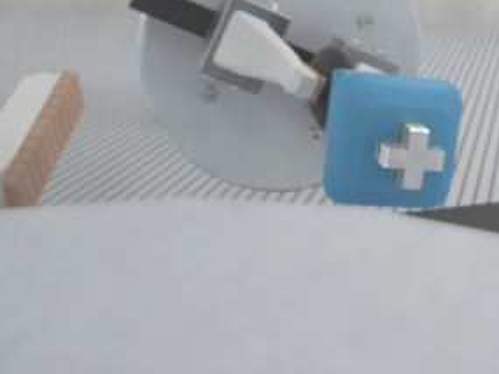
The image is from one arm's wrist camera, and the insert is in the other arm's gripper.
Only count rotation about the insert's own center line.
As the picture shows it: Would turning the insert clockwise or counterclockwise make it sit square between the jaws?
clockwise

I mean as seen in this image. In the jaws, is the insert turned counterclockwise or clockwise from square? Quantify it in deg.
17° counterclockwise
